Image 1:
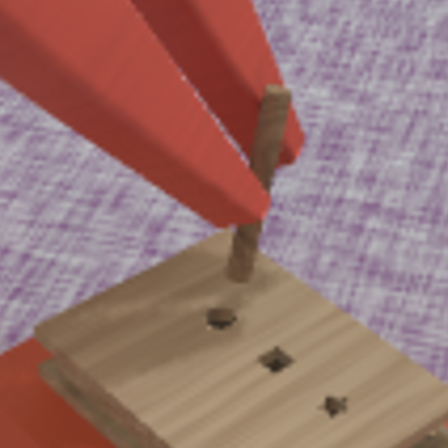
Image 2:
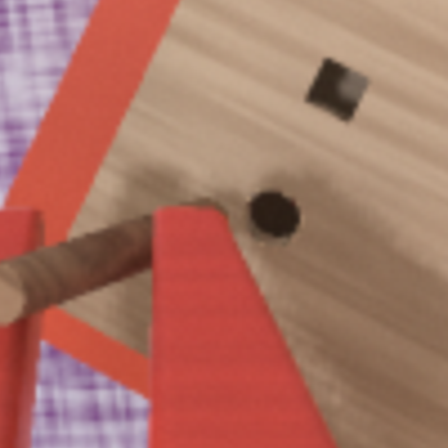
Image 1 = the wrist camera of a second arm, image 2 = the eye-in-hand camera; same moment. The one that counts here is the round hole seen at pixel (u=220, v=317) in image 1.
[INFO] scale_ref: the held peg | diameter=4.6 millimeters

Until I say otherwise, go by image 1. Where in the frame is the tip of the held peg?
[237, 277]
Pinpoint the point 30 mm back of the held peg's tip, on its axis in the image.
[272, 118]
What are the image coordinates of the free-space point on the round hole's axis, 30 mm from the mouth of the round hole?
[219, 176]
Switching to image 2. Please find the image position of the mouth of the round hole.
[272, 218]
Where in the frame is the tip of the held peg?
[207, 221]
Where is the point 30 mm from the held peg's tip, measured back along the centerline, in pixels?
[35, 281]
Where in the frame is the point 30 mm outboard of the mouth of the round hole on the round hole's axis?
[215, 321]
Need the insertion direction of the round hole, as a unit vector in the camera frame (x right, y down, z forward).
[0.21, -0.09, 0.97]
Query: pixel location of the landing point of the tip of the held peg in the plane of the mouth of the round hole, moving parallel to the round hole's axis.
[217, 206]
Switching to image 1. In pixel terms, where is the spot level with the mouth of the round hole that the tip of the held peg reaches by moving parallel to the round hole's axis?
[237, 300]
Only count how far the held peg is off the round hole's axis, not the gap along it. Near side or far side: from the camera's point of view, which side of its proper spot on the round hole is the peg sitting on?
Far side
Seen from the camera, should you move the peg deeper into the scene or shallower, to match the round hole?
Shallower
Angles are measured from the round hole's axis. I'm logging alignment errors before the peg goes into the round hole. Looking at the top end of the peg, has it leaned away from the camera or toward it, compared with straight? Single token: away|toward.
away
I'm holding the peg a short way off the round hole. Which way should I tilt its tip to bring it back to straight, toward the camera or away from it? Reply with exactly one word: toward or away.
away
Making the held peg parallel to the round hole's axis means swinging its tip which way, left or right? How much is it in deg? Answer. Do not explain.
right, 11.2 degrees
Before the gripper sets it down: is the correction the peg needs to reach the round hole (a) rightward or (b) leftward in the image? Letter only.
b
